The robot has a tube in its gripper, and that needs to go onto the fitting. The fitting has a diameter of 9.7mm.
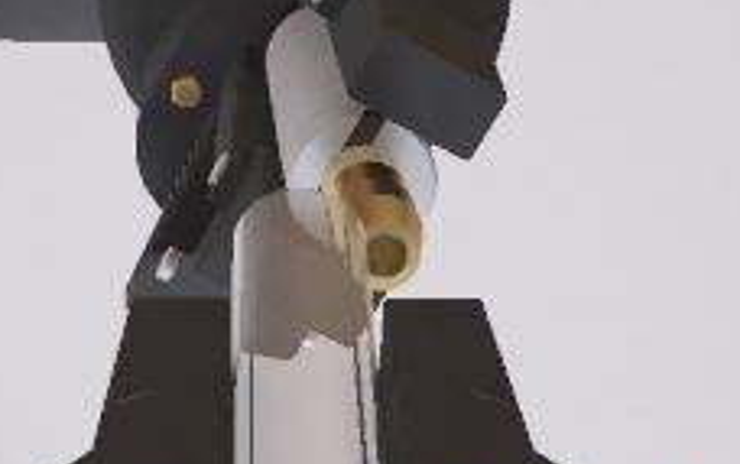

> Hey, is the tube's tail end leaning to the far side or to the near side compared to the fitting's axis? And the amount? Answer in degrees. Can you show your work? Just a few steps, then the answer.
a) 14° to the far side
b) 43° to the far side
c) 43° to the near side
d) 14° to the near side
If it were straight, the tube would be seen about 20° from end-on
It's seen about 34° from end-on
Its tail end leans 34 - 20 = 14° to the far side, so its leading end points to the near side
Answer: a

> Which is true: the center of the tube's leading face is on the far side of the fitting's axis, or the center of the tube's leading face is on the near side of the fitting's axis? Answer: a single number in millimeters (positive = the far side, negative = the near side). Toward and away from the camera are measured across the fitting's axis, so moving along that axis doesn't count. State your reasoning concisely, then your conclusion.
Leading end at x=299, y=242, fitting at x=384, y=256
Gap along the axis ≈ 2.0 mm
Pushed straight on, it lands at x=298, y=235
Its miss has a component of 40.5 px to the near side
Scale that way ≈ 9.16 px/mm
Offset = 40.5 / 9.16 = 4.4 mm
Answer: -4.4

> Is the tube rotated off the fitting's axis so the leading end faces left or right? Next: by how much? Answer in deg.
Right, 5°
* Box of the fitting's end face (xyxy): [348, 221, 420, 290]
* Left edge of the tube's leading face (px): x=235, y=254
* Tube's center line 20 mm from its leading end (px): x=304, y=365
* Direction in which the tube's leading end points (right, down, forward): [-0.02, -0.63, 0.78]
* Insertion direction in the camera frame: [-0.05, -0.42, 0.90]
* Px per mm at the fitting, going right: 9.8
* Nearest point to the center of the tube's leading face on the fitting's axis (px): x=386, y=263
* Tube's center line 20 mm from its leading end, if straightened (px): x=312, y=318
